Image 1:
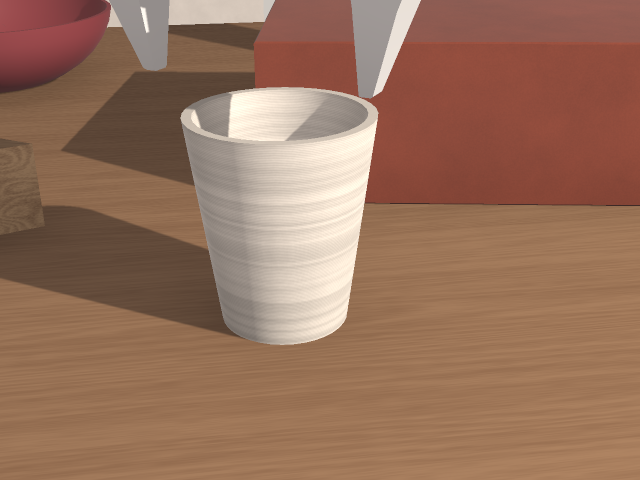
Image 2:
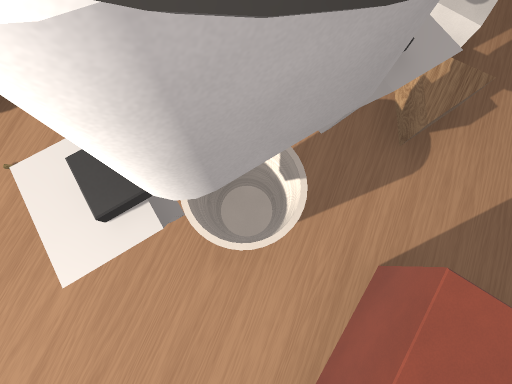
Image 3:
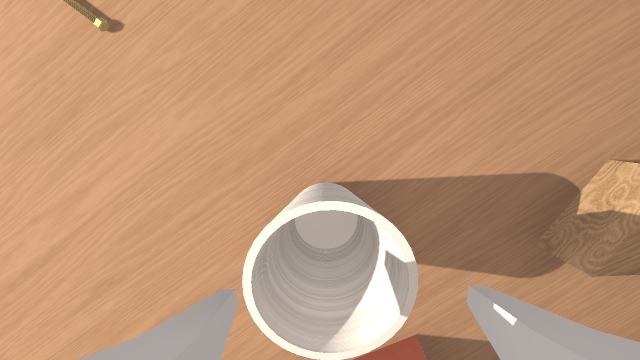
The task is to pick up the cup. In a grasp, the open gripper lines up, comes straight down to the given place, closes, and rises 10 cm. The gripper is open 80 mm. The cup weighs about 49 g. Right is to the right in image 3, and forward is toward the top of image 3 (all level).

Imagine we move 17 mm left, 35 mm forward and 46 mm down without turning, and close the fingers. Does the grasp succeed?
No

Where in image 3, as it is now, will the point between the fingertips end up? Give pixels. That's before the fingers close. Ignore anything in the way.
(308, 172)

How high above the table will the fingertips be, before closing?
45 mm

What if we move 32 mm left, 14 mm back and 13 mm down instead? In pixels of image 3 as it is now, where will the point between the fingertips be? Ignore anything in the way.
(267, 307)

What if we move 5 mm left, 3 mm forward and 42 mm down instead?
(332, 239)
